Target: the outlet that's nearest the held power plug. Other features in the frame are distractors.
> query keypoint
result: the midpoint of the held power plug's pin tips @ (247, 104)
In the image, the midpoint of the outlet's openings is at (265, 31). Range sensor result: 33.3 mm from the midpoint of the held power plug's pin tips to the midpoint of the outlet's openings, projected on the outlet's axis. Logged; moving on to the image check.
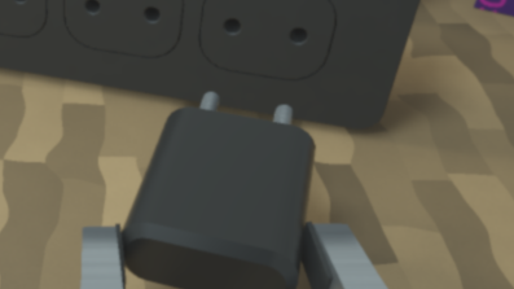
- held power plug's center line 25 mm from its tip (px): (232, 160)
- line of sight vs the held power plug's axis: 33°
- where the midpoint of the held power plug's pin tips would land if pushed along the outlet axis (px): (263, 44)
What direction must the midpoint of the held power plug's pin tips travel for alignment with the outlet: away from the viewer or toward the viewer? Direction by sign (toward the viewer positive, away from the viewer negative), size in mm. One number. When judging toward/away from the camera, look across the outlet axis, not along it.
4.2
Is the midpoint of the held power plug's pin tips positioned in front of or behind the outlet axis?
behind
